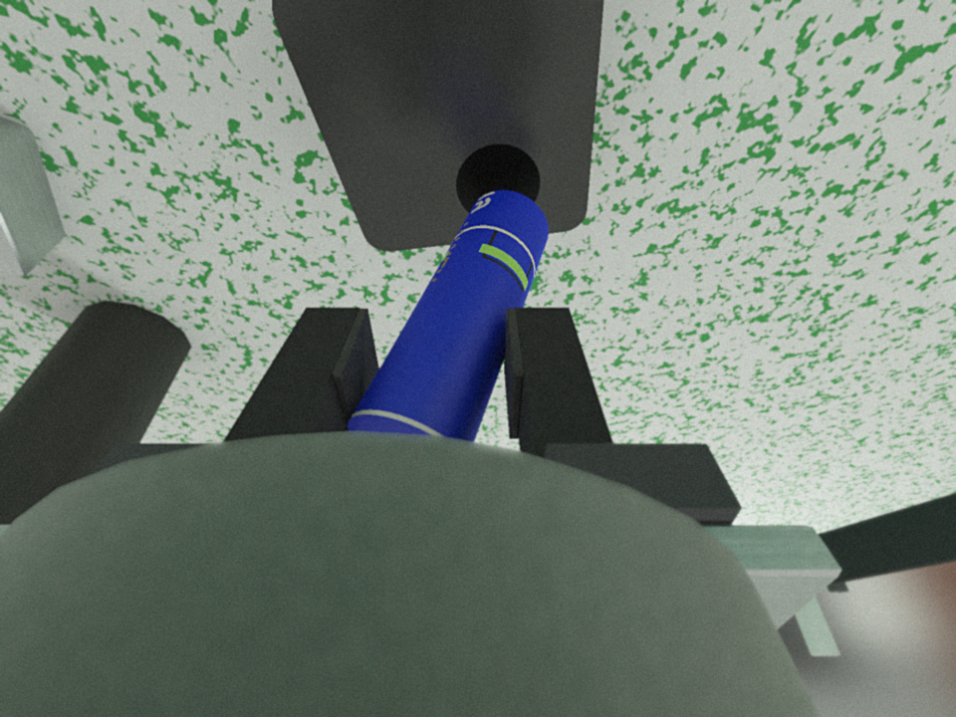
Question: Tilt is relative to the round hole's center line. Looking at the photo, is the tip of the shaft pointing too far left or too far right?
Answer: It's pointing too far right.
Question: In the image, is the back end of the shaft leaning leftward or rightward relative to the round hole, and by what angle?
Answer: Leftward, 18°
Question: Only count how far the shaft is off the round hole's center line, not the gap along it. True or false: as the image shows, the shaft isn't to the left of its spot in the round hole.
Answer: True
